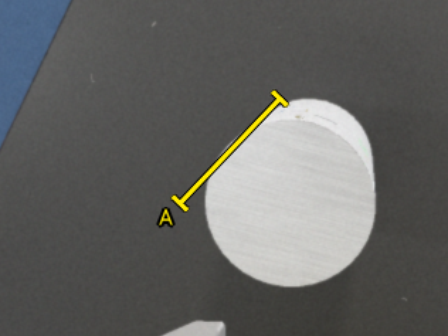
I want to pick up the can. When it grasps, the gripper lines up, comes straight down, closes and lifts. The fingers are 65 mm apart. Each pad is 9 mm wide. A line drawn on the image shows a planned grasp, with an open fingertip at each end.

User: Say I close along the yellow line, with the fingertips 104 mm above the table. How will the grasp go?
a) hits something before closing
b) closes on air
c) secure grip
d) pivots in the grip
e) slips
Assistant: e
